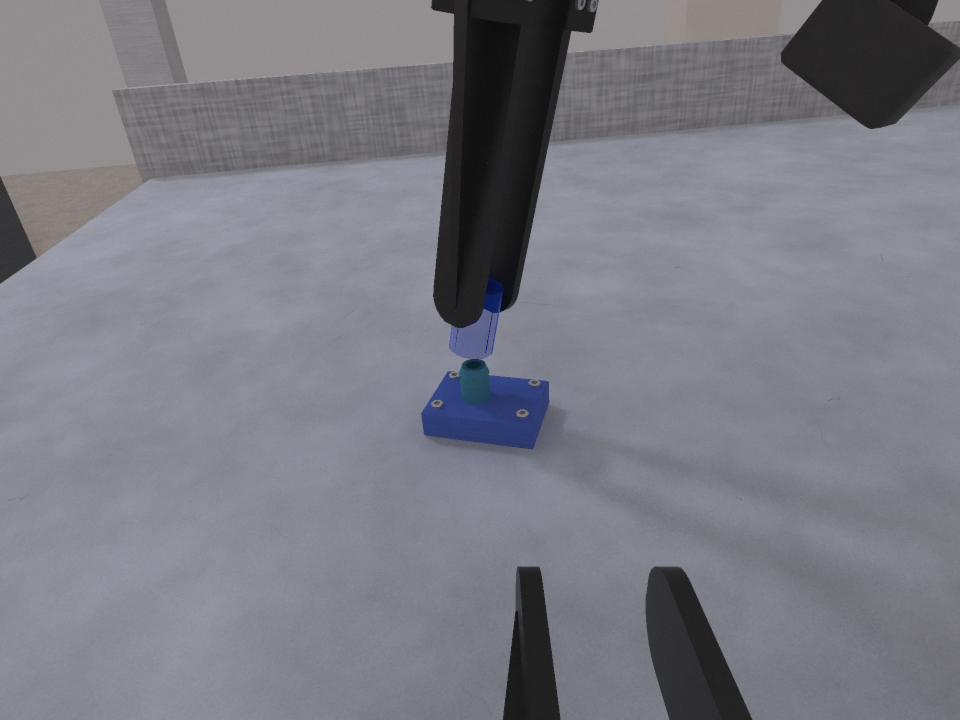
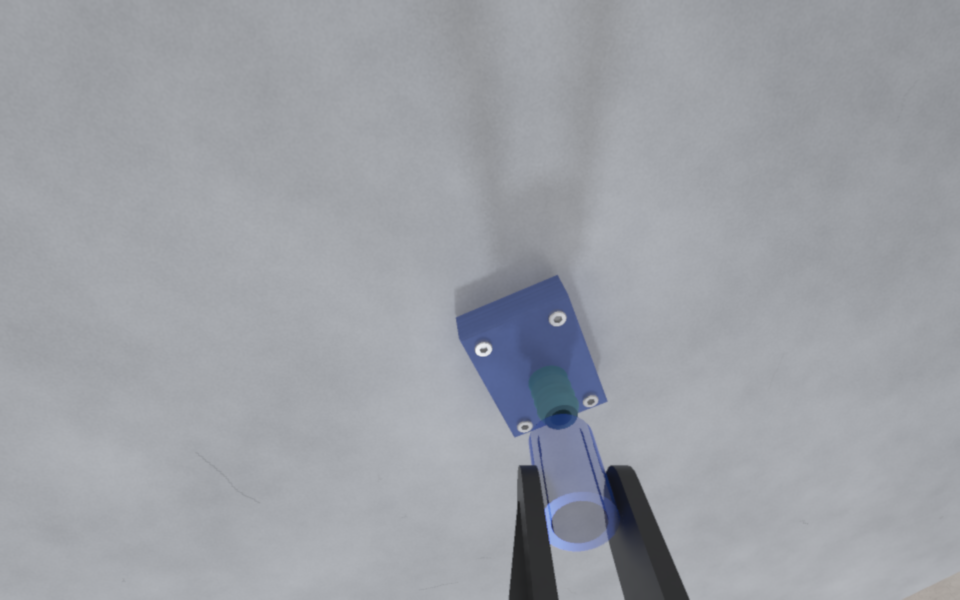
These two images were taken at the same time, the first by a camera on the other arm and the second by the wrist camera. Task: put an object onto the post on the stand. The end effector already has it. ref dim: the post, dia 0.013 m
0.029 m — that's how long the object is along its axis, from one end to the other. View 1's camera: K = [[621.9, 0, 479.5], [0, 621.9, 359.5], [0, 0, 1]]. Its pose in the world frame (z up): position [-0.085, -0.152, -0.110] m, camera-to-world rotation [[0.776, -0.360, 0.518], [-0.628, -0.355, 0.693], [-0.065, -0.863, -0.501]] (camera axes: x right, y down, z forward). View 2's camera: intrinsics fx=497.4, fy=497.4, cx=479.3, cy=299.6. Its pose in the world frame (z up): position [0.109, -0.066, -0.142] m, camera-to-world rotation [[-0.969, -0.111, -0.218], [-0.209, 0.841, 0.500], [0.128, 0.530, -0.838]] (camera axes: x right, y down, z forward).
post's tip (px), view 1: [473, 364]
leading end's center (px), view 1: [470, 348]
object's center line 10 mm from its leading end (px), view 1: [474, 327]
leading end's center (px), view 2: [560, 440]
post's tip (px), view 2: [561, 417]
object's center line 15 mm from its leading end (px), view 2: [569, 478]
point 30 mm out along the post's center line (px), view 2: [593, 506]
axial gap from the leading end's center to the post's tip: 6.5 mm
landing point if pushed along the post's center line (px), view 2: [555, 423]
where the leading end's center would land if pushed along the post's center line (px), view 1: [472, 361]
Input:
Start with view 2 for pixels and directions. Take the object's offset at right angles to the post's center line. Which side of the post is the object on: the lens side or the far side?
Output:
the far side
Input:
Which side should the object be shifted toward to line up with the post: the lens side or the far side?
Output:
the lens side
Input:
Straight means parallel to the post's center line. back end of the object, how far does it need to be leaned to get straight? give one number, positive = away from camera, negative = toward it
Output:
+11°
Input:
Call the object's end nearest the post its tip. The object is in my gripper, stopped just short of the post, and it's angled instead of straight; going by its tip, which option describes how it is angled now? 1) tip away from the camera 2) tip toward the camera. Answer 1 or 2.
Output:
1
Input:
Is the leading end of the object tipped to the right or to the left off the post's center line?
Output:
right
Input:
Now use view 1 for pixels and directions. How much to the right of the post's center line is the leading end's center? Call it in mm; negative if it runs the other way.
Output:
-0.5
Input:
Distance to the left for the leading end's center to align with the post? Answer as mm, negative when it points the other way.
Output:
-0.5
